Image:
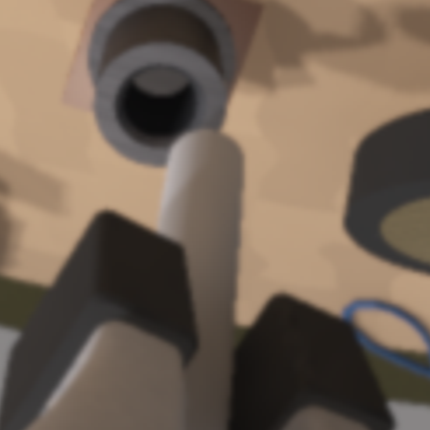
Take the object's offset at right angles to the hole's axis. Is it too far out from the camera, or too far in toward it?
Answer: Too far out from the camera, 4.4 mm.
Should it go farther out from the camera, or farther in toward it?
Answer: Farther in toward the camera, 4.4 mm.
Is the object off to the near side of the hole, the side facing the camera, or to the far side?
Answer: far
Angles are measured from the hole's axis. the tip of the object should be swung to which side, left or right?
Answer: left
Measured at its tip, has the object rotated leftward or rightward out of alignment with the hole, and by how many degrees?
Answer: Rightward, 5°
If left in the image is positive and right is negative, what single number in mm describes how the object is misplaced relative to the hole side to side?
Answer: -5.3 mm
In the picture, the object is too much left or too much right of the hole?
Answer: Too much right
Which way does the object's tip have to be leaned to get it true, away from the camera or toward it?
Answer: Away
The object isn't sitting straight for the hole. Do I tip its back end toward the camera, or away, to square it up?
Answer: Toward
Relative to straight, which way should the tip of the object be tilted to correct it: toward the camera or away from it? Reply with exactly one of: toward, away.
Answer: away
